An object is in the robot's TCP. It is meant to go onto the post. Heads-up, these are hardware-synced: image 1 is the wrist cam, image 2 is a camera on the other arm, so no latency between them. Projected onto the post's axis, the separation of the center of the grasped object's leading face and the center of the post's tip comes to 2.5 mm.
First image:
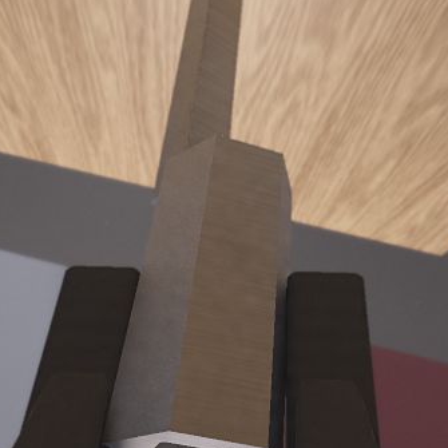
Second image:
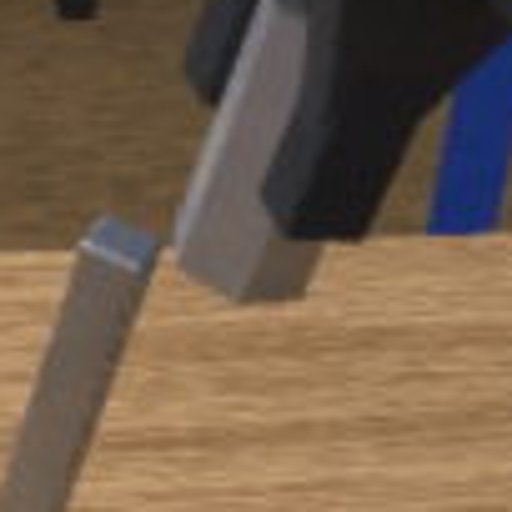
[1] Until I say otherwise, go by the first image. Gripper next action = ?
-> Tilt the object's back end 2° right, pivoting on its leading end. Twist it 20° clockwise, as seen from its back end. Shift the object 6.6 mm left and 14.0 mm away from the camera. Then slide it straight on.
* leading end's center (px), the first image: (231,175)
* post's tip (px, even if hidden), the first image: (187,206)
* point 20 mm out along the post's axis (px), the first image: (170,322)
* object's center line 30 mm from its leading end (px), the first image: (204,385)
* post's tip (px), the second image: (124,239)
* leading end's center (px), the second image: (236,265)
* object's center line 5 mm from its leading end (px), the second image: (249,234)
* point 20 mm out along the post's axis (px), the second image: (169,112)
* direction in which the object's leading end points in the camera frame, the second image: [-0.27, 0.71, 0.65]
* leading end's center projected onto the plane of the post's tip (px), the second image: (230,280)
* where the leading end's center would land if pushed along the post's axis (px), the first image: (232,162)
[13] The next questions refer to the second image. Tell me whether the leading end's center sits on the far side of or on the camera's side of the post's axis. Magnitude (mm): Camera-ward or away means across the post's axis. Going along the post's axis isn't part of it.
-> camera's side, 0.2 mm
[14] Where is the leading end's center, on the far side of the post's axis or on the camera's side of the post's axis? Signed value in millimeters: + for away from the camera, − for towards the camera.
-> -0.2
